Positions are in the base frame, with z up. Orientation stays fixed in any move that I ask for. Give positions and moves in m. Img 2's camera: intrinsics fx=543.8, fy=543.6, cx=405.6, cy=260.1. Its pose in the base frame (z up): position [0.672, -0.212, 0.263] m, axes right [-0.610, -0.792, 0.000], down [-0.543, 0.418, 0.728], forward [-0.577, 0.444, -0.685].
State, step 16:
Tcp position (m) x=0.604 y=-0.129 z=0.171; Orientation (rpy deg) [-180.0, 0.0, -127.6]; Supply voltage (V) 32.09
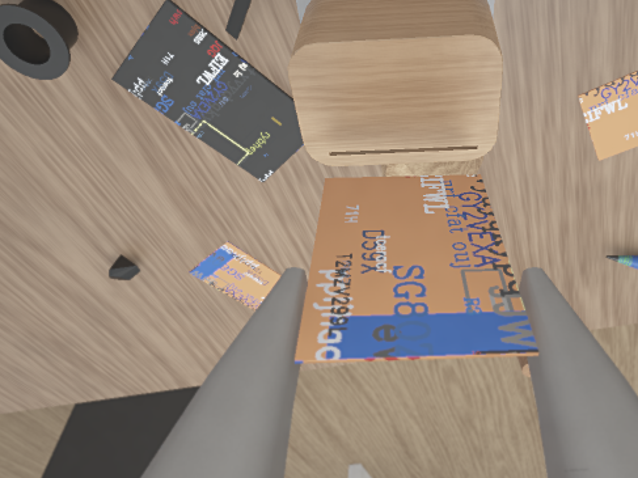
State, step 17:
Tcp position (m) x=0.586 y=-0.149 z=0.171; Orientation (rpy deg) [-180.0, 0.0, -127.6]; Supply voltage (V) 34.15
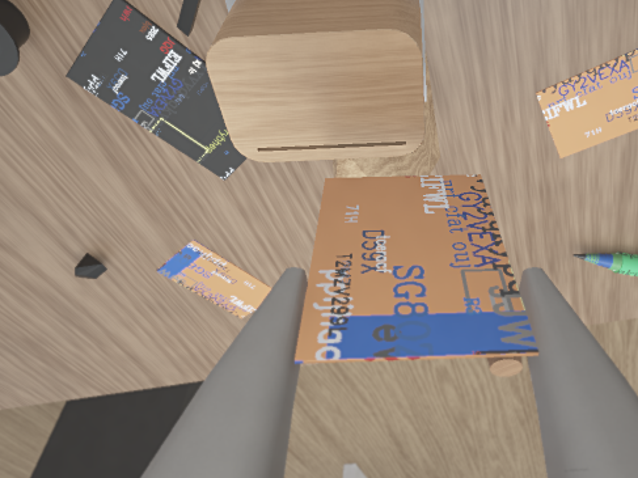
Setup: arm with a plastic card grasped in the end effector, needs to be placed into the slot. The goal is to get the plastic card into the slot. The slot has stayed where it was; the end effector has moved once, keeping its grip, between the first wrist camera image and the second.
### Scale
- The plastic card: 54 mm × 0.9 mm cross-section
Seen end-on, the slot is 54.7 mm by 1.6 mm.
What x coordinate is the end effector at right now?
0.586
